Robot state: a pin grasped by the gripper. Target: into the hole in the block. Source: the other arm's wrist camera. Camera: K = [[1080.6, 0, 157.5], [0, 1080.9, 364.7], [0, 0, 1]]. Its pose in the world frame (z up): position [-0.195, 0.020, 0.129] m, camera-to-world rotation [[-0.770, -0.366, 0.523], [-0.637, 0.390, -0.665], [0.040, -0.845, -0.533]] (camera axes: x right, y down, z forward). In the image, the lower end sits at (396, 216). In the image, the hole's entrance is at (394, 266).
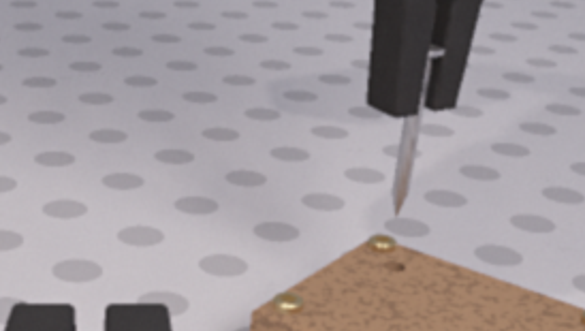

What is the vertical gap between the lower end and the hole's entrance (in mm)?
12.9 mm

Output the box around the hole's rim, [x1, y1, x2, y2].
[383, 261, 405, 271]

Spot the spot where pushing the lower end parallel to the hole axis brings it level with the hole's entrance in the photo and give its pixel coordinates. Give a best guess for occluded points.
(387, 267)

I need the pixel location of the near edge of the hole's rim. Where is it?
(393, 271)

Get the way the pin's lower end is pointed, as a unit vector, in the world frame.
[0.00, 0.00, -1.00]

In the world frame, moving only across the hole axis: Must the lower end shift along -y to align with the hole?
Yes

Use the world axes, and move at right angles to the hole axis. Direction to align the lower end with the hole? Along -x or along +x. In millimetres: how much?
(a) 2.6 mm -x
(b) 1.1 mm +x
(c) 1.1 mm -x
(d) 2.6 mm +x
c

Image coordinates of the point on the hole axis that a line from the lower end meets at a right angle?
(403, 215)

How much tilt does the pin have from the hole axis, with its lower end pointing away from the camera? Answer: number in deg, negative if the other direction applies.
0

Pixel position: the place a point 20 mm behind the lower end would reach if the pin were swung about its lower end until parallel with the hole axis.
(410, 131)

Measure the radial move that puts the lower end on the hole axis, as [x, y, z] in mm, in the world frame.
[-1.1, -1.3, 0.0]

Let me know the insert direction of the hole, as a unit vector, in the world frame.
[0.00, 0.00, -1.00]

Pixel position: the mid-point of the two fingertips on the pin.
(410, 105)

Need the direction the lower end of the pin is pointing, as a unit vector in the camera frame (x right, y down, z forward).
[-0.04, 0.84, 0.53]
